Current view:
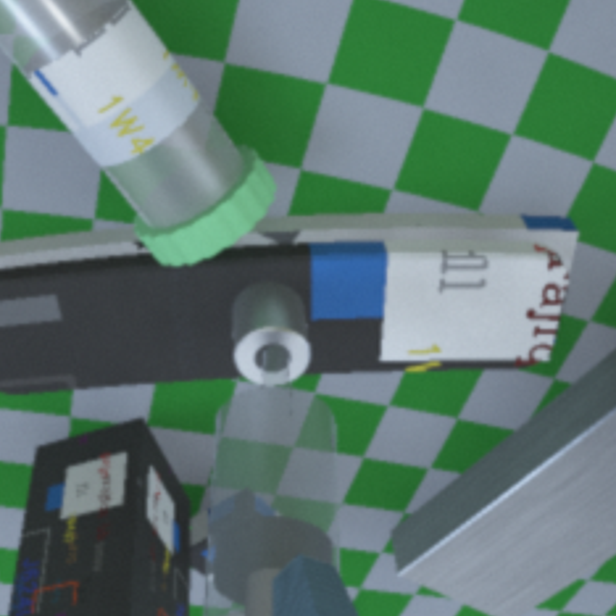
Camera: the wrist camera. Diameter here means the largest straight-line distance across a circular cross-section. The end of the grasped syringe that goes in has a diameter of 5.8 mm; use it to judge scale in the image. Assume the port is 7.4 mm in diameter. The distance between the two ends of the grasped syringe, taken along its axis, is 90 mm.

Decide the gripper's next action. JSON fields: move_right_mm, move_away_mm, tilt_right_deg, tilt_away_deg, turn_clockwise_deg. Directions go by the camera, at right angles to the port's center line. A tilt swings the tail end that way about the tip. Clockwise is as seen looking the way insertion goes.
{"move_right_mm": -0.7, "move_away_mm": 3.4, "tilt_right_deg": 4, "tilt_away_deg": -6, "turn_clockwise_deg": 0}
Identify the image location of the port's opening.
[272, 358]
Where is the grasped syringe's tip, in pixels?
[276, 353]
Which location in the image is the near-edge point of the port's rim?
[271, 343]
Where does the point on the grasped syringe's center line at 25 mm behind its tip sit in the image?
[275, 460]
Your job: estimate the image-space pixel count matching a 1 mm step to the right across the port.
5.2
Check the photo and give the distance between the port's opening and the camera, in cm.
16.4 cm
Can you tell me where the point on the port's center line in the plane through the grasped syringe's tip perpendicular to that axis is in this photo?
[273, 367]
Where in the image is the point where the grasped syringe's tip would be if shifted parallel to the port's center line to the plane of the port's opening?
[275, 344]
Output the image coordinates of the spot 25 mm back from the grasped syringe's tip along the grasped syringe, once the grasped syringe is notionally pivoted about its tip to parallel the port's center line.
[284, 449]
